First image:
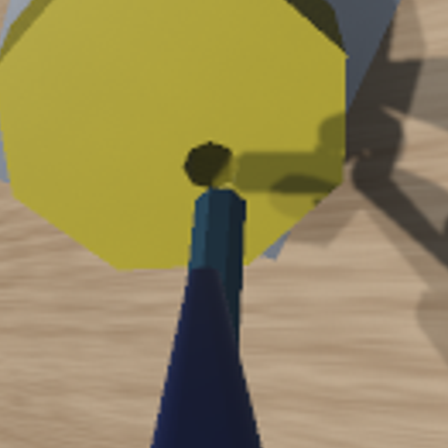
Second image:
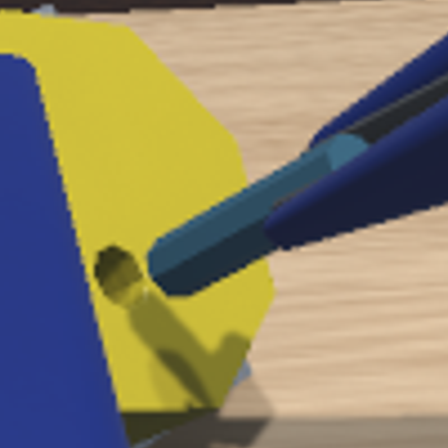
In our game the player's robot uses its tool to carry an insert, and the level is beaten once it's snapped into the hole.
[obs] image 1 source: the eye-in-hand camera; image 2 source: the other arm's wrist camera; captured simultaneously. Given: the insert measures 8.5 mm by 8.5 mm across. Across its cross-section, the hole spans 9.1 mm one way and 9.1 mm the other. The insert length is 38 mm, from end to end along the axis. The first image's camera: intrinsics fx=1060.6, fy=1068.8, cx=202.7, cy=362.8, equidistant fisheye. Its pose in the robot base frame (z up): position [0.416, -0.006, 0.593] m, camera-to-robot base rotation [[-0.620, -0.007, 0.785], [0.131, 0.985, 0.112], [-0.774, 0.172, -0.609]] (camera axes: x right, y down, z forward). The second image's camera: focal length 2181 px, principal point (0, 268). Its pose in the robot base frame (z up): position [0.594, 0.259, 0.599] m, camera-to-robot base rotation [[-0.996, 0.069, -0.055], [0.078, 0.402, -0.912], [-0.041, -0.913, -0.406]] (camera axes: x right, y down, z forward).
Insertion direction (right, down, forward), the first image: [0.01, -0.66, 0.75]
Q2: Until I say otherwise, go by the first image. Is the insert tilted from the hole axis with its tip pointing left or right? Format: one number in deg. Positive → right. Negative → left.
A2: +3
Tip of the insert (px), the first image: (220, 208)
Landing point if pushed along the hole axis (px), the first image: (220, 176)
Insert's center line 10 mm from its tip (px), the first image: (217, 246)
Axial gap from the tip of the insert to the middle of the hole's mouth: 10 mm
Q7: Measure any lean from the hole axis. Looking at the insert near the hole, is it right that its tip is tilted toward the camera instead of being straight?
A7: Yes
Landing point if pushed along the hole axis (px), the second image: (122, 294)
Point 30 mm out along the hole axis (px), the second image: (269, 198)
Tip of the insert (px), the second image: (172, 268)
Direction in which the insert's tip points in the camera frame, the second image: [-0.54, 0.33, 0.78]
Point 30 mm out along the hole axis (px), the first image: (211, 266)
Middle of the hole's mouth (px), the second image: (120, 276)
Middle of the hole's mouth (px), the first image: (211, 166)
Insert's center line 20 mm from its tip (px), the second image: (264, 217)
